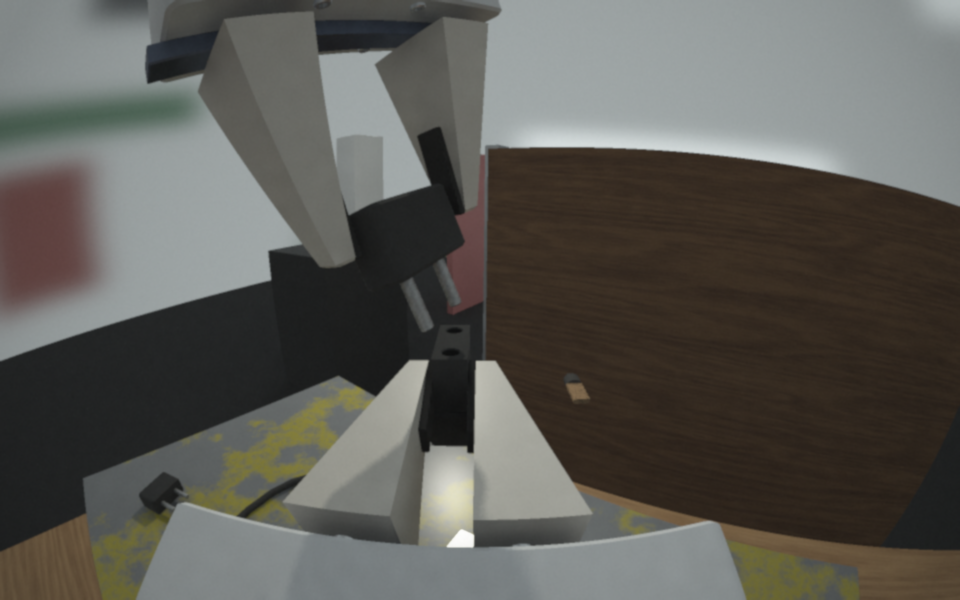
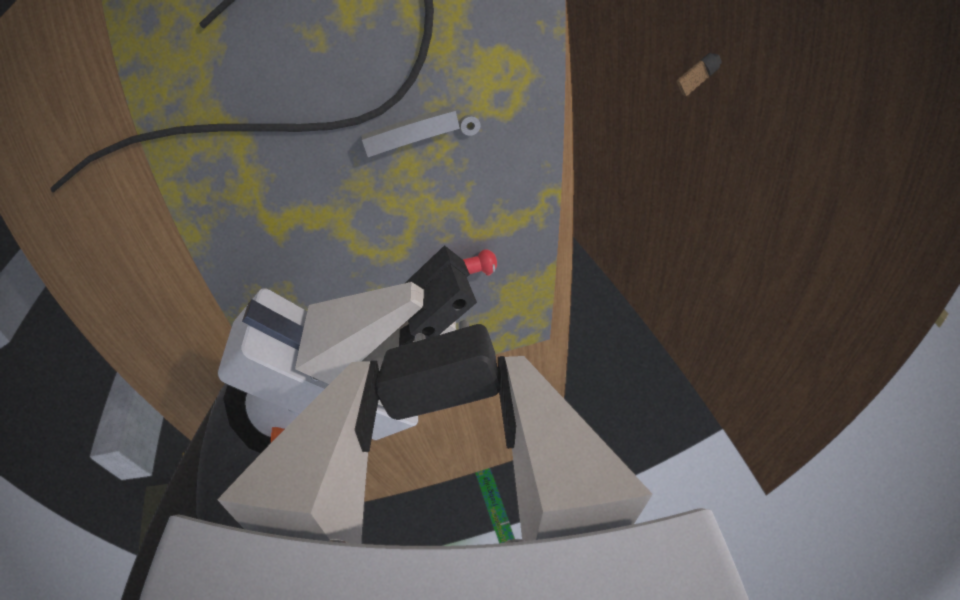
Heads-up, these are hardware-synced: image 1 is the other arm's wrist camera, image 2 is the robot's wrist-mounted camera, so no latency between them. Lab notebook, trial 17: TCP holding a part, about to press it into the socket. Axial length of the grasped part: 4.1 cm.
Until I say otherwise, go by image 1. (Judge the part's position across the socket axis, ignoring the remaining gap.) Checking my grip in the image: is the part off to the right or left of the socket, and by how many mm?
Left, 3 mm
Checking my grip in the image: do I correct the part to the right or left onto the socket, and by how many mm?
Right, 3 mm
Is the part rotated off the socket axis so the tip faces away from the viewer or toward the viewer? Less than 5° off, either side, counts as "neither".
neither
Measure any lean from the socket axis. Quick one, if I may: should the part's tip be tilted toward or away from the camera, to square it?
Away
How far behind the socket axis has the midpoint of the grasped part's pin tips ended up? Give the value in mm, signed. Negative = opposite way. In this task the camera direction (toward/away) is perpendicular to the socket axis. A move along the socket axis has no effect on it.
0
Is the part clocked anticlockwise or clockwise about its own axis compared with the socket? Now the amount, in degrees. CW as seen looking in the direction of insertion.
clockwise, 26°
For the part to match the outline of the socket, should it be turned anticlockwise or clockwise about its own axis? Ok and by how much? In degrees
anticlockwise, 26°
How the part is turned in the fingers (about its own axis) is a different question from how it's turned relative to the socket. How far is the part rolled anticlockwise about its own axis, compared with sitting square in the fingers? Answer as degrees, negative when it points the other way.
16
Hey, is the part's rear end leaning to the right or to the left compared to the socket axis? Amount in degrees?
left, 21°
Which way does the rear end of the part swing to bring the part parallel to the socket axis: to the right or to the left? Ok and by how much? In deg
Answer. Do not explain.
right, 21°
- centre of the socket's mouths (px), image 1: (452, 340)
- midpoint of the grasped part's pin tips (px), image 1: (442, 316)
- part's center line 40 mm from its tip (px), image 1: (394, 202)
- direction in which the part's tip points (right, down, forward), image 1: [0.36, 0.90, 0.25]
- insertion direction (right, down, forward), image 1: [0.00, 0.96, 0.29]
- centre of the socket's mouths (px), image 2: (443, 318)
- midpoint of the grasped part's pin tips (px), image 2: (441, 330)
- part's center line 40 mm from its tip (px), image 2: (436, 390)
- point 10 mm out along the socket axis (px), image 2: (448, 334)
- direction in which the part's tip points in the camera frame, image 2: [-0.04, -0.41, 0.91]
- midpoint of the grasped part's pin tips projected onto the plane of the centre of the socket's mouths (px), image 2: (437, 316)
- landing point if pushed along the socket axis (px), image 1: (443, 341)
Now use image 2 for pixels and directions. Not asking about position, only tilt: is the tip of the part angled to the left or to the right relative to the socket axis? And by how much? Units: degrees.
right, 10°
